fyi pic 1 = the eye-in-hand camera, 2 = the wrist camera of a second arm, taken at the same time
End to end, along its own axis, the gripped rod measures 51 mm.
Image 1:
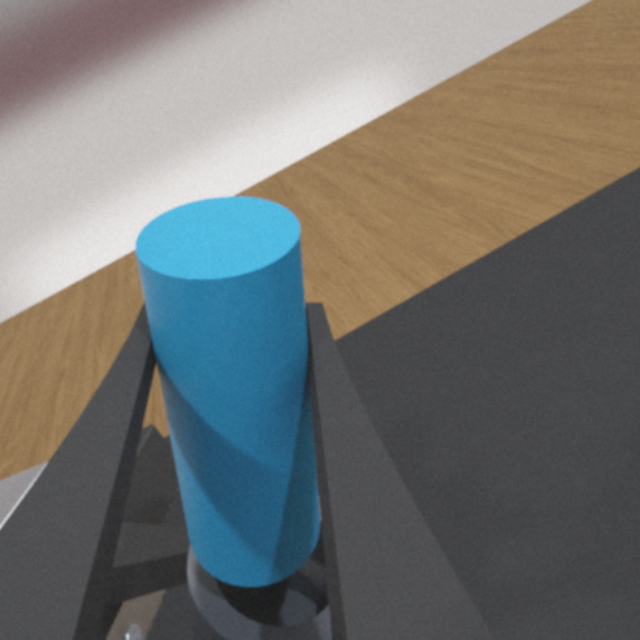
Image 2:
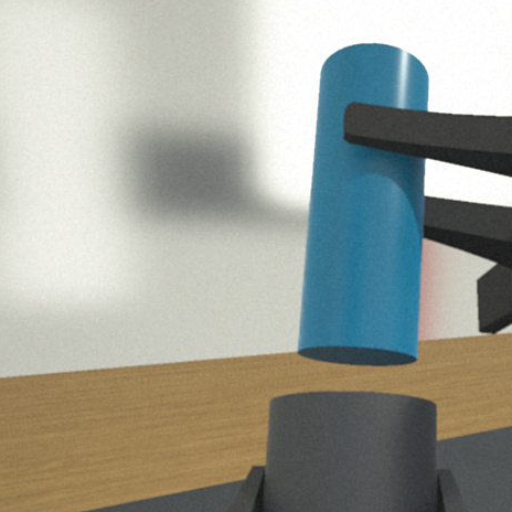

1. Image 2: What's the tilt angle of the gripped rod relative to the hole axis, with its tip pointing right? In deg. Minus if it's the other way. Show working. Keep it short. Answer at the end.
Tip at (357, 357)
50 mm back along its center line: (374, 87)
If it were straight, that would be at (363, 101)
The difference has a component of 9.9 px right
At about 5.36 px/mm, that's 9.9 / 5.36 = 1.8 mm
Its back end leans asin(1.8 / 50) = 2° that way, so its tip points left
Answer: -2

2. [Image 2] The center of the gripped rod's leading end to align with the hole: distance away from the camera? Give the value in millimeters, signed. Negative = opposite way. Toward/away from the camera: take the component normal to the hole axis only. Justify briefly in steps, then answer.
Image 2: tip at (357, 357), hole at (353, 405)
Image 1: tip at (254, 522), hole at (277, 559)
Let g be the gap along the axis, d the offset away from image 2's camera, and s the offset to the right in image 2
s ≈ 0.5 mm
In image 2 it looks 8.2 mm out along the axis: 0.99 g - 0.15 d = 8.2
In image 1 it looks -3.7 mm across the axis (right is positive): 0.98 d - 0.21 s = -3.7
Solving: g = 7.7 mm, d = -3.7 mm
Answer: +3.7

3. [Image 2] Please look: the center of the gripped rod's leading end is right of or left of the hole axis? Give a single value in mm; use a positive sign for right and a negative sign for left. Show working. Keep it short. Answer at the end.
Tip at (357, 357), hole at (353, 405)
Gap along the axis ≈ 7.7 mm
Pushed straight in, it lands at (356, 402)
Its miss has a component of 2.8 px right
Scale that way ≈ 5.94 px/mm
Offset = 2.8 / 5.94 = 0.5 mm
Answer: +0.5

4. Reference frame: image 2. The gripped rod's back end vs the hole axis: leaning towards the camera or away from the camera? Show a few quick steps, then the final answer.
Tip at (357, 357)
50 mm back along its center line: (374, 87)
If it were straight, that would be at (363, 101)
The difference has a component of 15.5 px towards the camera
At about 3.72 px/mm, that's 15.5 / 3.72 = 4.2 mm
Its back end leans asin(4.2 / 50) = 5° that way, so its tip points away from the camera
Answer: towards

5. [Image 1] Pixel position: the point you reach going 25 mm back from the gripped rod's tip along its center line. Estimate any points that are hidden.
(238, 397)

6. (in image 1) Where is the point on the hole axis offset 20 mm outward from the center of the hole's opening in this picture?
(279, 466)

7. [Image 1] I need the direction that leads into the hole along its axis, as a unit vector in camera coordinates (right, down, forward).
[0.00, 0.92, 0.40]

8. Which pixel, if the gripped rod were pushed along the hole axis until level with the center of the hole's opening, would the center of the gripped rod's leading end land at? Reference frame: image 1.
(253, 556)
